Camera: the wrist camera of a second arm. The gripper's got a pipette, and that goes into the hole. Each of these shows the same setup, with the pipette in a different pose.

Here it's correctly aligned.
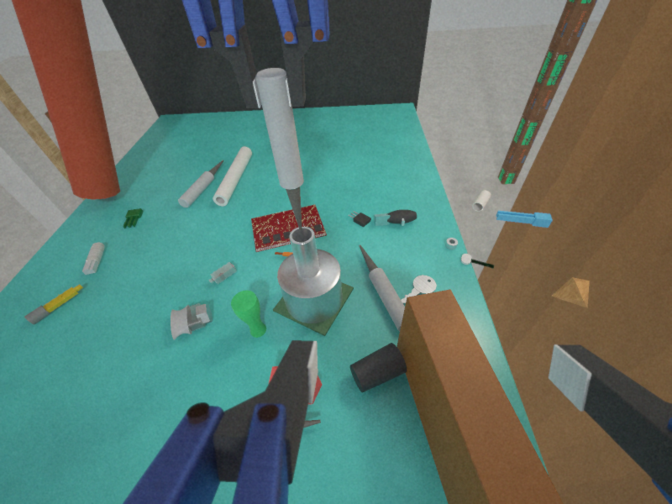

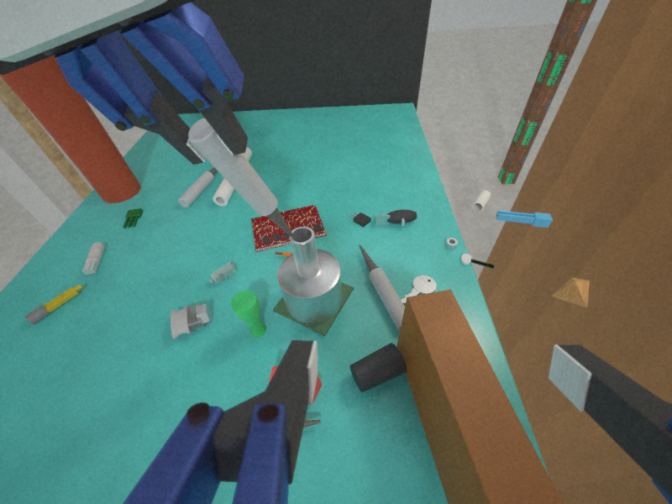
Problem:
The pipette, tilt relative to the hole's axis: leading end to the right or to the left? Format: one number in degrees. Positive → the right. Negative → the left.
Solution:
16
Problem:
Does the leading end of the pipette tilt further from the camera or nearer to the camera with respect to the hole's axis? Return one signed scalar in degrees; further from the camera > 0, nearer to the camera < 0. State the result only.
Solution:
12

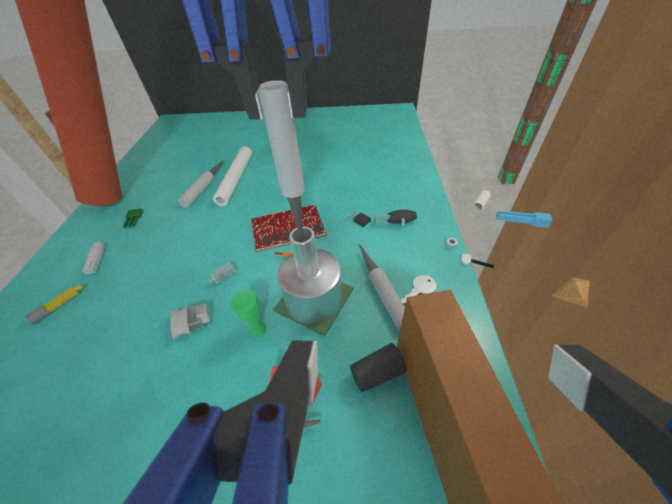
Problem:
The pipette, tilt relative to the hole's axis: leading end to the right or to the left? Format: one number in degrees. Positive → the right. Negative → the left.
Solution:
0
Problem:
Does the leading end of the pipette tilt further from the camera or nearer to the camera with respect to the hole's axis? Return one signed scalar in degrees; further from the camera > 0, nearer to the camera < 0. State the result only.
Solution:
-1

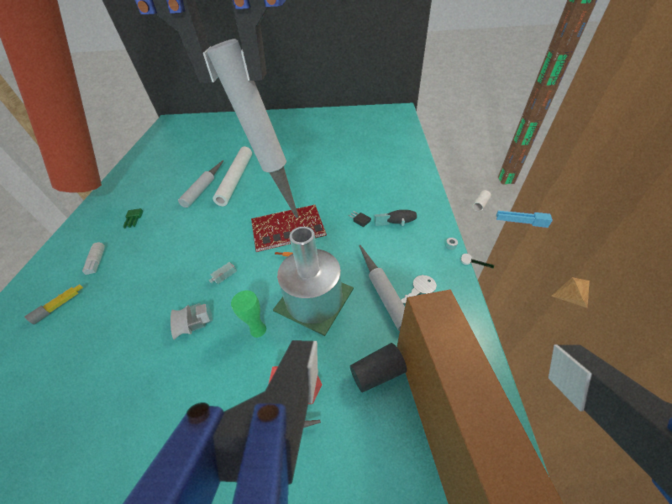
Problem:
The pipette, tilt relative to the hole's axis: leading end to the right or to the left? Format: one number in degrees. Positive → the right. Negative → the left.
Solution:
10
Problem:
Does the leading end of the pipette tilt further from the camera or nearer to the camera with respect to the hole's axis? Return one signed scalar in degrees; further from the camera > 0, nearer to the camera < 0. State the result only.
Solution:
-6

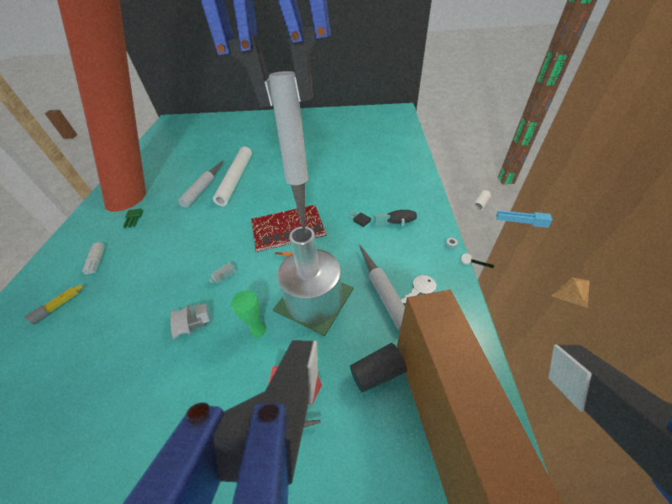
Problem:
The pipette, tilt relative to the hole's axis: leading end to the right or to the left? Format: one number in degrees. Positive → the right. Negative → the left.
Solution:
-2
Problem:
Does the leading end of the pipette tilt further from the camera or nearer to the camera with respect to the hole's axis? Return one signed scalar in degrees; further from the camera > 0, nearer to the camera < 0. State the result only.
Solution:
-10

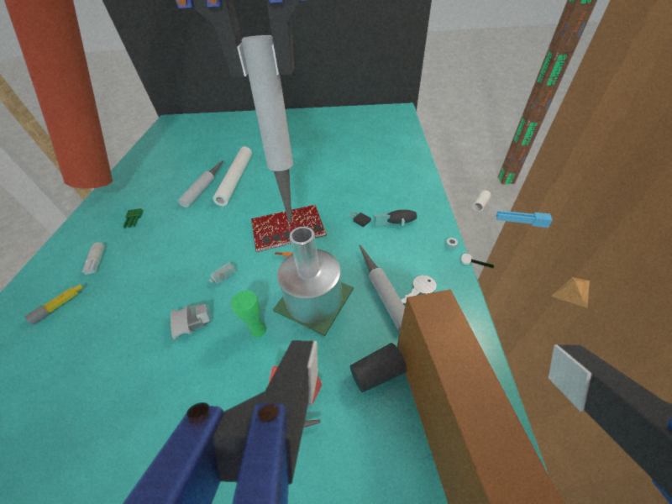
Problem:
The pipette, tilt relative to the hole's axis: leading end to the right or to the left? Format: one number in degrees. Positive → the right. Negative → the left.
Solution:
-2
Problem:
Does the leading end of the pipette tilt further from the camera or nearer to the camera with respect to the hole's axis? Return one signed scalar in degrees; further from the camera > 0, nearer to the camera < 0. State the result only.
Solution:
-8
